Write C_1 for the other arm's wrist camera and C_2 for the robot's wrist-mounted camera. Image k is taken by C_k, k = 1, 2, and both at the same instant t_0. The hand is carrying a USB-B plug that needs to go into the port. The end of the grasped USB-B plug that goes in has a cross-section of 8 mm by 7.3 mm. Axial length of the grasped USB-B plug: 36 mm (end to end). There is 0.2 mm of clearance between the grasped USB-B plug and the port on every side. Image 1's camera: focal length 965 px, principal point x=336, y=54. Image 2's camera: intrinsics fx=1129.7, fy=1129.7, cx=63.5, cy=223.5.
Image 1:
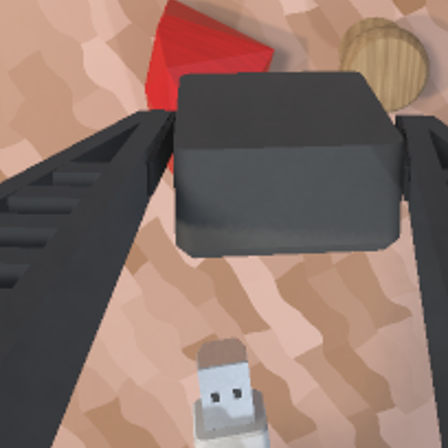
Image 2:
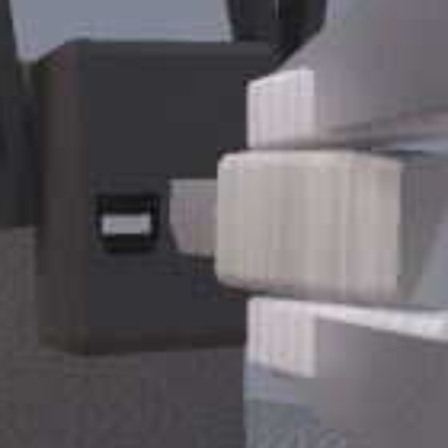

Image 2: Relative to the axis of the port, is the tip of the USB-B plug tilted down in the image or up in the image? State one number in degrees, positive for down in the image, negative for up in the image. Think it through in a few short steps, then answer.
Tip at x=204, y=216
30 mm back along its center line: x=401, y=227
If it were straight, that would be at x=368, y=202
The difference has a component of 28.1 px down in the image
At about 13.22 px/mm, that's 28.1 / 13.22 = 2.1 mm
Its back end leans asin(2.1 / 30) = 4° that way, so its tip points up in the image
=> -4
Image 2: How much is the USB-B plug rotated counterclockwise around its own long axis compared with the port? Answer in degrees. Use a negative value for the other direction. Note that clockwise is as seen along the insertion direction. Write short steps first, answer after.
Across its tip, its midline runs from x=203, y=252 to x=205, y=179
Matched to the port, that would run from x=204, y=252 to x=203, y=179
So it's rolled about 2° clockwise
=> -2
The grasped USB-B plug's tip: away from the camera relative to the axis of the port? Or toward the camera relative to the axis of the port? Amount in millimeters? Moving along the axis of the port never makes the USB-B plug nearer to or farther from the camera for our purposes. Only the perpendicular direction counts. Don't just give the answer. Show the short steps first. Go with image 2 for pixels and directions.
Image 2: tip at x=204, y=216, port at x=129, y=224
Image 1: tip at x=221, y=351, port at x=230, y=197
Let g be the gap along the axis, d the offset away from image 2's camera, and s the offset downward in image 2
s ≈ -0.2 mm
In image 2 it looks 7.6 mm out along the axis: 0.35 g + 0.94 d = 7.6
In image 1 it looks 24.6 mm out along the axis: 0.93 g + 0.01 d - 0.37 s = 24.6
Solving: g = 26.4 mm, d = -1.7 mm
=> 1.7 mm toward
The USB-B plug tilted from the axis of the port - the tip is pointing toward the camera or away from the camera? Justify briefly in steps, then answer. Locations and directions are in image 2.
If it were straight, the USB-B plug would be seen about 24° from end-on
It's seen about 30° from end-on
Its back end leans 30 - 24 = 6° away from the camera, so its tip points toward the camera
=> toward
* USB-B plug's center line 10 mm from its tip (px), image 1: x=227, y=403
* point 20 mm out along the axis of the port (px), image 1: x=231, y=314
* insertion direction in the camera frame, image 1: [0.02, -0.97, -0.23]
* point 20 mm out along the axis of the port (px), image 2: x=194, y=219
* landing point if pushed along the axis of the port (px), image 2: x=115, y=223
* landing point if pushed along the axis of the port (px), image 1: x=219, y=198
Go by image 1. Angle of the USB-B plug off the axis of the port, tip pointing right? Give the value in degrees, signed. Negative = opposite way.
-6
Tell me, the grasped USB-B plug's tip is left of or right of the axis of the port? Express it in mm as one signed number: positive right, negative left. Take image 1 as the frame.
-1.8
